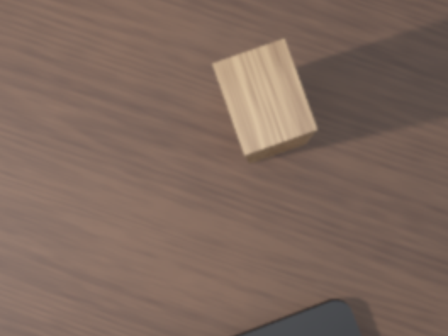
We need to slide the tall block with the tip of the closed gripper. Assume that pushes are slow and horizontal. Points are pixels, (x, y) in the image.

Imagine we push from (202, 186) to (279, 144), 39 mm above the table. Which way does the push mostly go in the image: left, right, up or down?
right

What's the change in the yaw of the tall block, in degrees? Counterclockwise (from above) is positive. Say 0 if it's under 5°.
30
